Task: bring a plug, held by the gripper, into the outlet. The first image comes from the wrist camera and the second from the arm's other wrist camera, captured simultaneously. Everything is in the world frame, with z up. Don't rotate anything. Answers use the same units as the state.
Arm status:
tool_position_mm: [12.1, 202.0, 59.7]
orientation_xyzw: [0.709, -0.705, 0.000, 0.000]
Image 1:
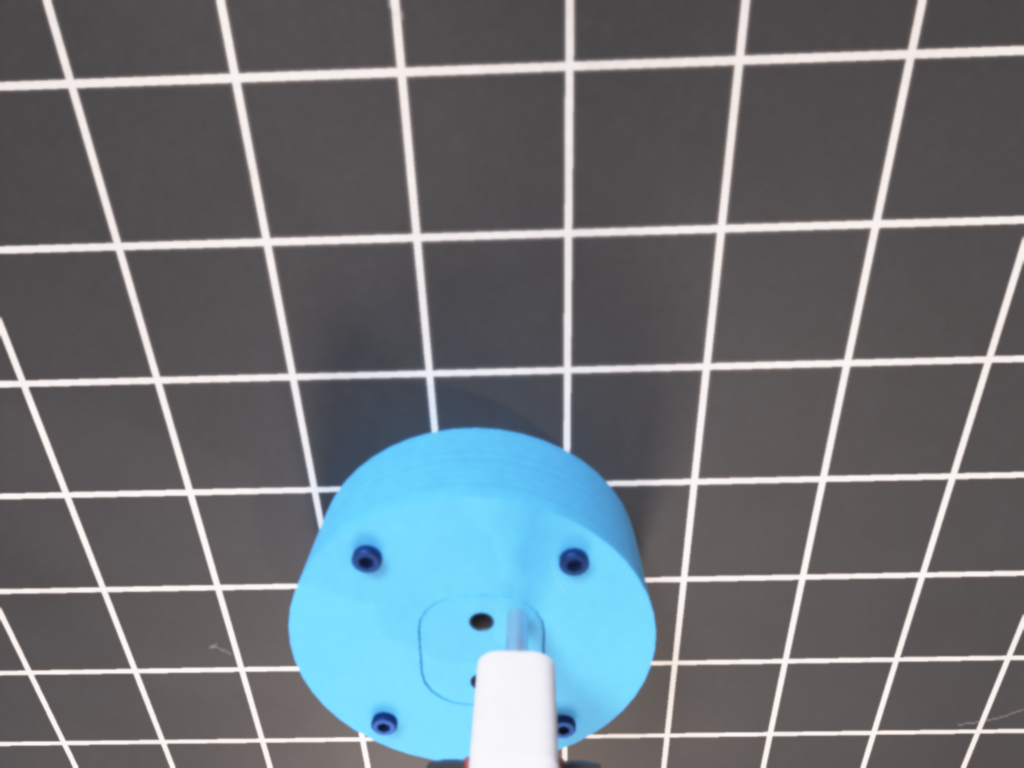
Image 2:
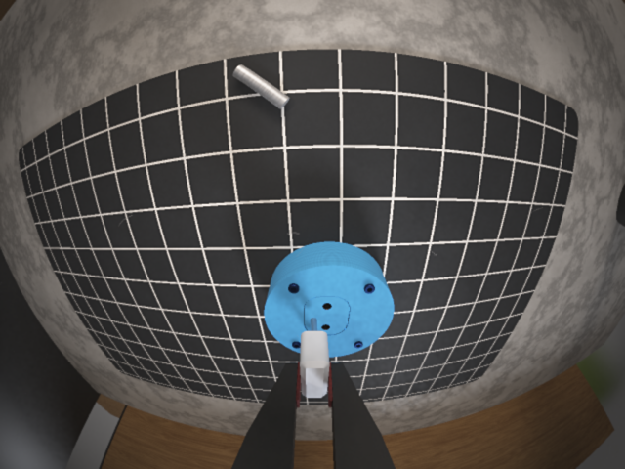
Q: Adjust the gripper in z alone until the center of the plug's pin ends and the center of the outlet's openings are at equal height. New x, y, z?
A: [12.1, 202.0, 55.3]

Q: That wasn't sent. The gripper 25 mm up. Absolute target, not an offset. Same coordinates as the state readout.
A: [12.1, 202.0, 84.7]
